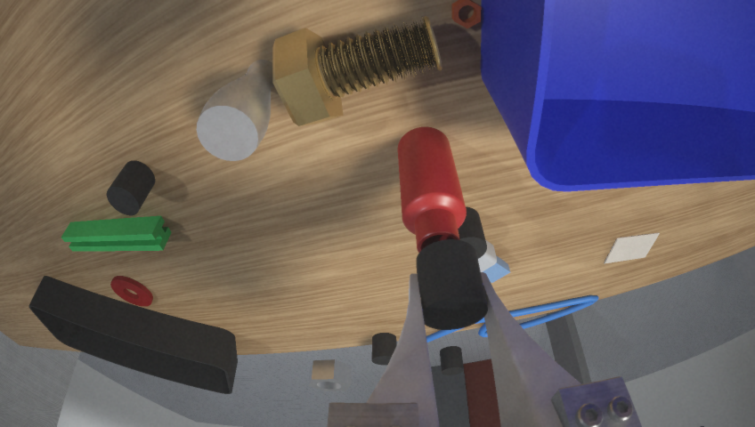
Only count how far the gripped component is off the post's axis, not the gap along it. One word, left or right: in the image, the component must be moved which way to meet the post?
left
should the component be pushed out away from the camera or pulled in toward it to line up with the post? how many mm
pulled in toward the camera, 1.2 mm
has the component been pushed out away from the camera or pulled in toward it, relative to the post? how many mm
pushed out away from the camera, 1.2 mm
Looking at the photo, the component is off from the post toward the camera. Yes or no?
No
